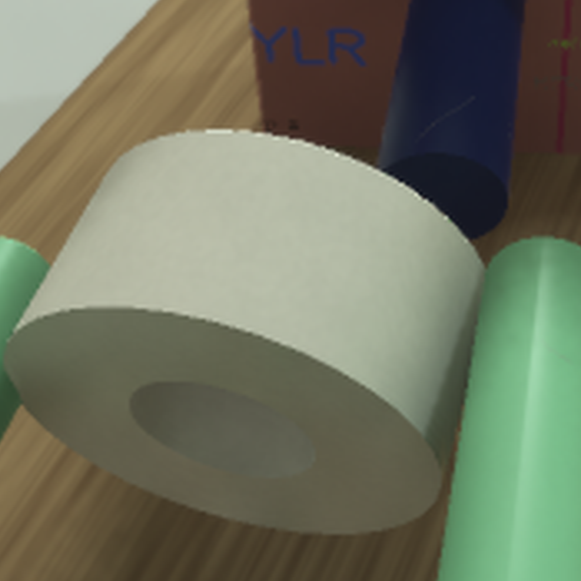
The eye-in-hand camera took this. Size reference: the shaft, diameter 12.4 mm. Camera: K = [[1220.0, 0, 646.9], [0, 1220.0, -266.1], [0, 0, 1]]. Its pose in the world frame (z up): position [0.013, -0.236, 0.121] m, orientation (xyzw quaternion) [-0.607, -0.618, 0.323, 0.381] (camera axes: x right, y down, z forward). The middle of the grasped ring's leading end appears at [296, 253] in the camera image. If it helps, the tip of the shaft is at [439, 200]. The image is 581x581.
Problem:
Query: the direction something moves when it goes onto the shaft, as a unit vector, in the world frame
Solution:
[-1.00, 0.00, 0.00]
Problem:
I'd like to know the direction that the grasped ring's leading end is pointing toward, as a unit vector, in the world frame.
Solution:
[-0.98, 0.18, 0.12]
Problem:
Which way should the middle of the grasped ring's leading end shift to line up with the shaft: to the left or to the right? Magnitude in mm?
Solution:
right, 11 mm
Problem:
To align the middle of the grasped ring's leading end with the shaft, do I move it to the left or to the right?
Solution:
right
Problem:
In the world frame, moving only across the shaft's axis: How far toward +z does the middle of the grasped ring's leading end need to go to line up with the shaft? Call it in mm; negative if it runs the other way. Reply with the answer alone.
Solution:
-2
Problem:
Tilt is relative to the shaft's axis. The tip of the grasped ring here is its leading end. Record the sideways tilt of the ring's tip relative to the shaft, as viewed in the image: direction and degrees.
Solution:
Right, 9.0°
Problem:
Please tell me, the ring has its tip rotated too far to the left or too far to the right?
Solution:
Too far to the right.
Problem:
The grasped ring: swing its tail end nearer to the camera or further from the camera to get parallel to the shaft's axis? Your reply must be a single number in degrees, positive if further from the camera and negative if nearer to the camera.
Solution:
-8.3
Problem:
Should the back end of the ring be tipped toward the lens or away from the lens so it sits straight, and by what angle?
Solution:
Toward the lens, 8.3°
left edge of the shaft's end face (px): [371, 190]
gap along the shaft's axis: 8 mm
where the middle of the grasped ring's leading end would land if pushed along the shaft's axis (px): [315, 180]
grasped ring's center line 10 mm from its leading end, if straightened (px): [268, 367]
